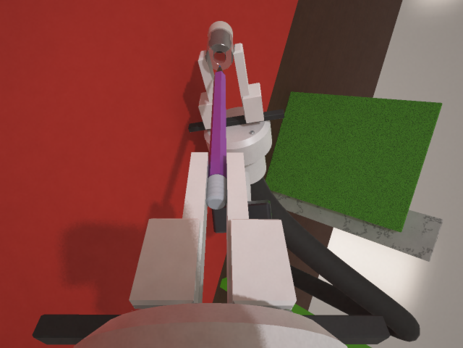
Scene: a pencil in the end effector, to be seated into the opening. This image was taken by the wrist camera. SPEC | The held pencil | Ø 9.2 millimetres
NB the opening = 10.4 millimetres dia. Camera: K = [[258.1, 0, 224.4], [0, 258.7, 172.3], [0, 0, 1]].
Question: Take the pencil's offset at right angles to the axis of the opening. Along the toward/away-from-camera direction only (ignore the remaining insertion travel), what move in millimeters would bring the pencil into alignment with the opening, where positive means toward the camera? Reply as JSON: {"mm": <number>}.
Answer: {"mm": 2.8}
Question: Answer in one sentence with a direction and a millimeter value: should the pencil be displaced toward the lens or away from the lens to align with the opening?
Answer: It should be displaced 2.8 mm toward the lens.
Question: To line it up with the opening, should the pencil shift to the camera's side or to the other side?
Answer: the camera's side
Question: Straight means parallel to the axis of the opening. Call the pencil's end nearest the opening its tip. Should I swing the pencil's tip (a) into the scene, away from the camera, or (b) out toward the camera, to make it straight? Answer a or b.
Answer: b
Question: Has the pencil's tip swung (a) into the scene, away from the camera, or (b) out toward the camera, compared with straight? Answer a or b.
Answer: a
